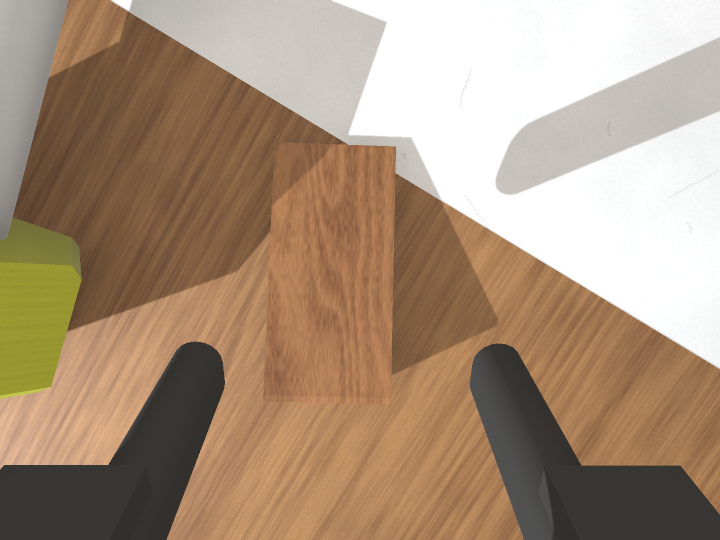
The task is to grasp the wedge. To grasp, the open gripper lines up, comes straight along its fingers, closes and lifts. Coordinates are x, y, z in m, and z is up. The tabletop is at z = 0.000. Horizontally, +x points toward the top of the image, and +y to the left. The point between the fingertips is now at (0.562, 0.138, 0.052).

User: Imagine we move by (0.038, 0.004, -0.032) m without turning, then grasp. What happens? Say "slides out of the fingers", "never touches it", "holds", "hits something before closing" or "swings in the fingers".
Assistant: never touches it
